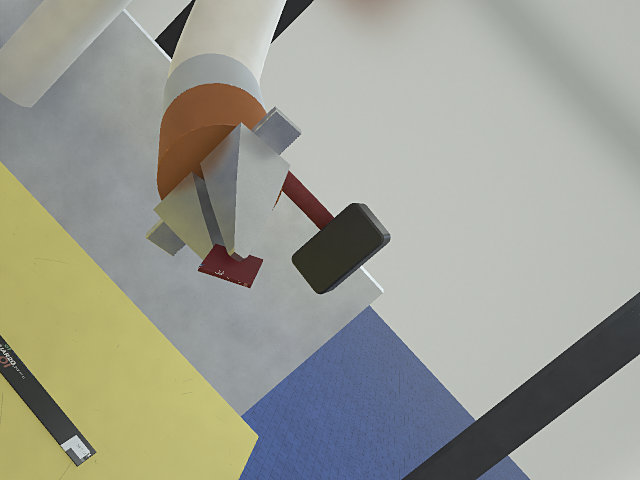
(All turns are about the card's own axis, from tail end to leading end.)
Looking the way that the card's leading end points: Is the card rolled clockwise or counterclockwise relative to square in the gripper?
Clockwise

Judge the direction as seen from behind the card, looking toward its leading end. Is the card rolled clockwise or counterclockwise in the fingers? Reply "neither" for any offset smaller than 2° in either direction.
Clockwise

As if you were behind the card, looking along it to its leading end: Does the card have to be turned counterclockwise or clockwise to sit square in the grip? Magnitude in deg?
28° counterclockwise

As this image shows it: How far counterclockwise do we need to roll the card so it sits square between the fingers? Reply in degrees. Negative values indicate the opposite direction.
-28

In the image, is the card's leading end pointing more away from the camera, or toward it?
Toward
